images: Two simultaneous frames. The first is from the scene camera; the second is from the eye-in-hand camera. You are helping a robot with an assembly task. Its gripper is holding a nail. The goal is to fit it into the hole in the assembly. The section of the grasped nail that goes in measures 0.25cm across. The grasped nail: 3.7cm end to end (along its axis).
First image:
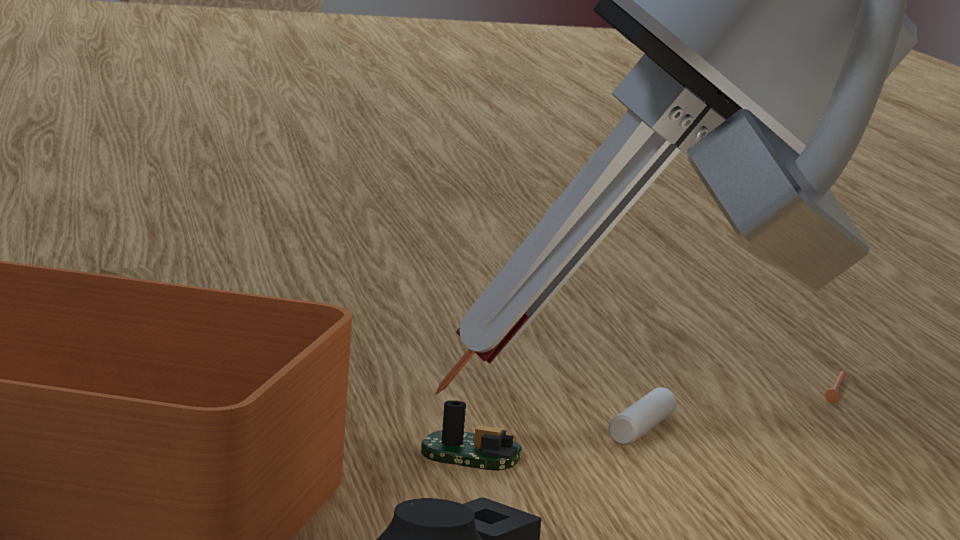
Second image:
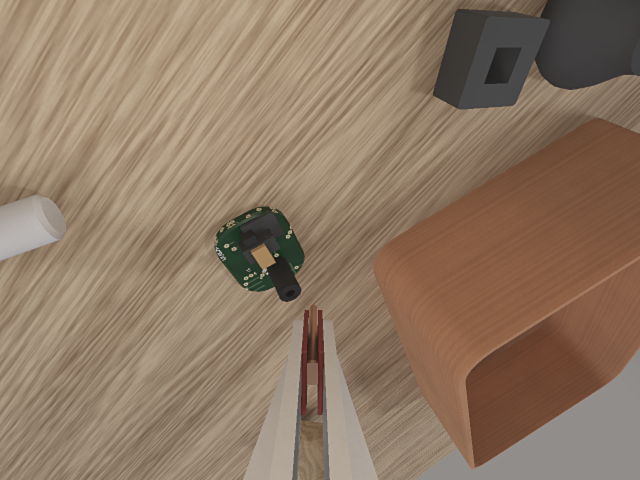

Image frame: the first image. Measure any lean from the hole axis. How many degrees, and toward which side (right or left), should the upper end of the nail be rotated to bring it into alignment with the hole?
35° to the left
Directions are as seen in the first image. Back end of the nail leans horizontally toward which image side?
Right
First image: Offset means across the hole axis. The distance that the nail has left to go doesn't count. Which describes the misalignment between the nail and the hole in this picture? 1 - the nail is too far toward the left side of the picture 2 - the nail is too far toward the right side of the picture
1
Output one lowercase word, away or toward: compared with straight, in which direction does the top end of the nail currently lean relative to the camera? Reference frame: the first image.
away
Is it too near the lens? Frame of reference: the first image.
Yes
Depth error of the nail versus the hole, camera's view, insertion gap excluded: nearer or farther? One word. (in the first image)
nearer
